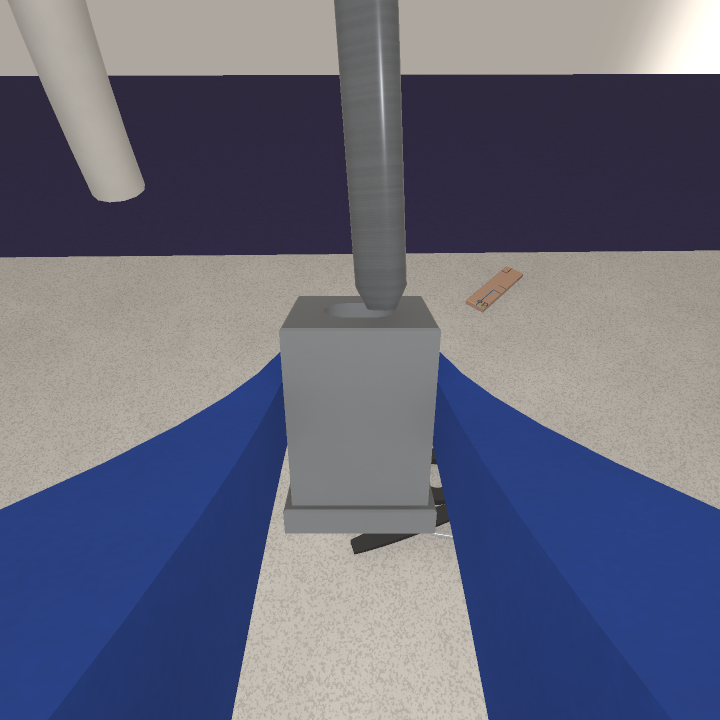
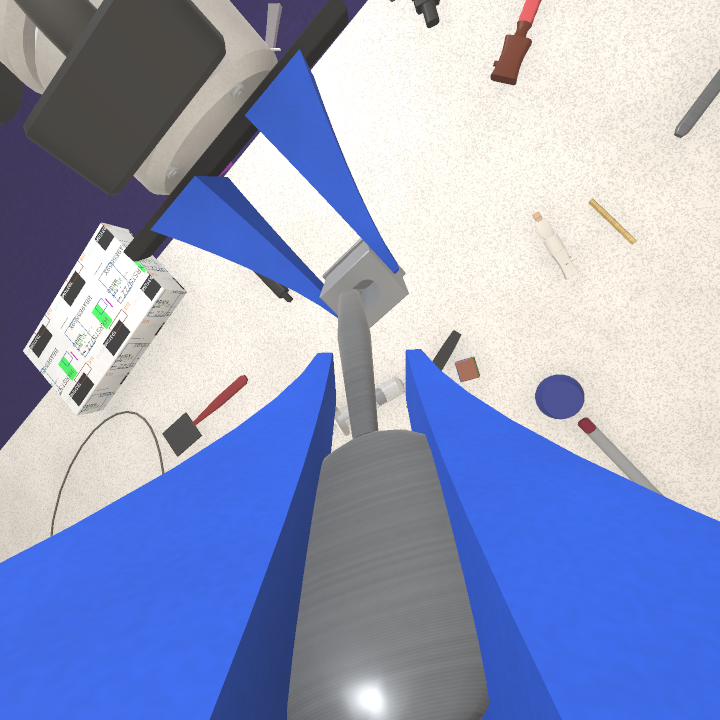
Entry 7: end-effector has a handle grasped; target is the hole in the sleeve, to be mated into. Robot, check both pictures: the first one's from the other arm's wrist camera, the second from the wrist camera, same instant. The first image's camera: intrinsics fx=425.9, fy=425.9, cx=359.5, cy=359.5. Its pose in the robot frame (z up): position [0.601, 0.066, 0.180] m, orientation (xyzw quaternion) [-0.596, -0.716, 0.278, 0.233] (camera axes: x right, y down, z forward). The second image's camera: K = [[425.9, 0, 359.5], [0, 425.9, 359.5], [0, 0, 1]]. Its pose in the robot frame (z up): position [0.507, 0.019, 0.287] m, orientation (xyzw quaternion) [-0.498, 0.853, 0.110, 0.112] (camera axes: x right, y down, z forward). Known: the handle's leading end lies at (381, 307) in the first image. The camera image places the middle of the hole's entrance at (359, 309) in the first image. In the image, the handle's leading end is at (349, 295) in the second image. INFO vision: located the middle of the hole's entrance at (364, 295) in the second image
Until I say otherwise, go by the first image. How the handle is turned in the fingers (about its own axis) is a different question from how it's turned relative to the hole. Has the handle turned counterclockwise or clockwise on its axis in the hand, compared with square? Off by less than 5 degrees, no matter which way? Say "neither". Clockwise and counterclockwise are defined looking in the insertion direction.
Counterclockwise

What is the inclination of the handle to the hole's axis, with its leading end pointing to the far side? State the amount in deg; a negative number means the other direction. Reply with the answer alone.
0

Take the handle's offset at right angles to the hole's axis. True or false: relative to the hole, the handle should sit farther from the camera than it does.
True

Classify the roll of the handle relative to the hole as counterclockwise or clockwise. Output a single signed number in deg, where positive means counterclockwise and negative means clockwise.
-23

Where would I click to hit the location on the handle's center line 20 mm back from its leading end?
(375, 186)

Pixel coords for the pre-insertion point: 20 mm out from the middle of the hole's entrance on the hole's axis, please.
(359, 195)

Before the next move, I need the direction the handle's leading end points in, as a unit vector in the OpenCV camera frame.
[0.07, 0.93, 0.37]

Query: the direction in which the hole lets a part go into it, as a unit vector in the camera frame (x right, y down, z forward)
[0.00, 0.93, 0.38]

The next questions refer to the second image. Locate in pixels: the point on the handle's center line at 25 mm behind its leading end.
(351, 311)

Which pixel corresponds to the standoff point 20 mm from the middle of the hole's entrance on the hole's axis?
(364, 310)

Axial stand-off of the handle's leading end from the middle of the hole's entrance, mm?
2 mm

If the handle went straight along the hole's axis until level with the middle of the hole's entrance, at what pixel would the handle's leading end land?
(349, 294)

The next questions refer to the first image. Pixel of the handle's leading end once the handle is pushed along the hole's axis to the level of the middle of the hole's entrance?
(381, 316)
